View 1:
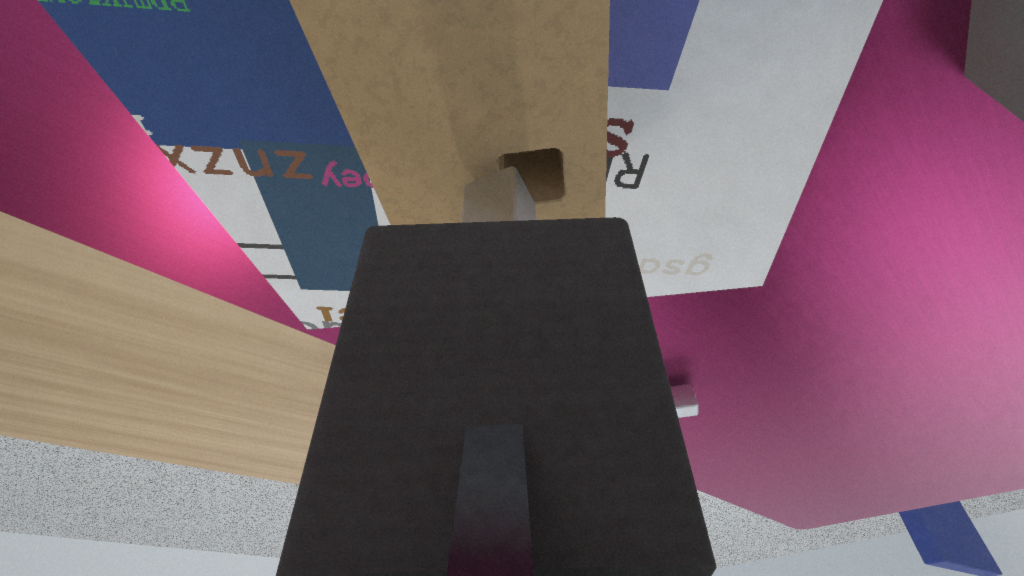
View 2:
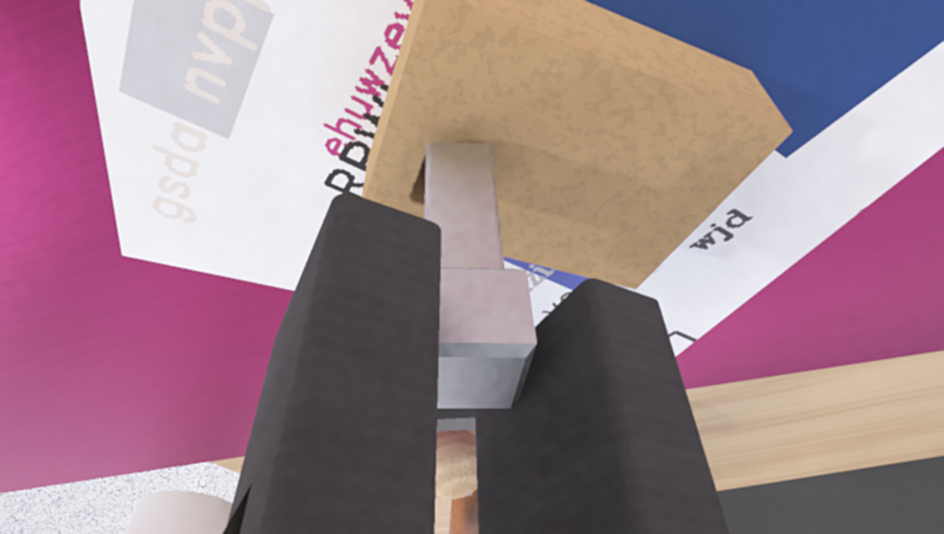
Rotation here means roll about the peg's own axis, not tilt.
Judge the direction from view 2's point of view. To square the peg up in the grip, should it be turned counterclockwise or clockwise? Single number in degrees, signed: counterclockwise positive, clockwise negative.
-22.6
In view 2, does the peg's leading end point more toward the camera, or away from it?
Away
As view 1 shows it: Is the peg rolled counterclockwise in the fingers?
Yes
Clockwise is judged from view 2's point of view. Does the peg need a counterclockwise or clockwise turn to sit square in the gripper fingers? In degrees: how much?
22.6 degrees clockwise
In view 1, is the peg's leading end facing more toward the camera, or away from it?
Away
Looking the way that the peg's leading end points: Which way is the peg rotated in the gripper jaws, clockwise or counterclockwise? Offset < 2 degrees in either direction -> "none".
Counterclockwise
